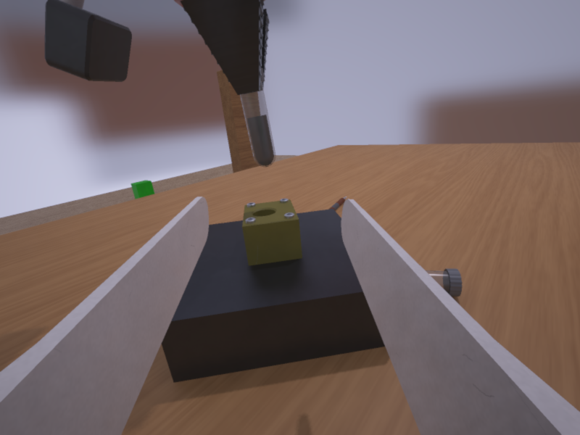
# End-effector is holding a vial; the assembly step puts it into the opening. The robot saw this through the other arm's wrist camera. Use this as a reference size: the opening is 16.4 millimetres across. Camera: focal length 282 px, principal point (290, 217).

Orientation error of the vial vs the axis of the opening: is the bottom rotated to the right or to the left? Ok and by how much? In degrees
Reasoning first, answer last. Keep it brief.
Bottom at (266, 166)
30 mm back along its center line: (257, 121)
If it were straight, that would be at (261, 121)
The difference has a component of 3.6 px to the left
At about 1.52 px/mm, that's 3.6 / 1.52 = 2.4 mm
Its upper end leans asin(2.4 / 30) = 5° that way, so its bottom points to the right
=> right, 5°
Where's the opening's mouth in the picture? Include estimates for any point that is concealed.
(264, 211)
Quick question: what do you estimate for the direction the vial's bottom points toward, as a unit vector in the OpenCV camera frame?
[0.17, 0.92, 0.36]
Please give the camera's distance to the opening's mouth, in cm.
20.2 cm
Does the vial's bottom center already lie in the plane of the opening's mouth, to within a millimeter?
no
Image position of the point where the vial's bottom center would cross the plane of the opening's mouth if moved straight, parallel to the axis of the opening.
(272, 208)
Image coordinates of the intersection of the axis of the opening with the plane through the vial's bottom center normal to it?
(258, 168)
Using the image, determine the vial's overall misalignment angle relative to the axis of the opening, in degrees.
5°
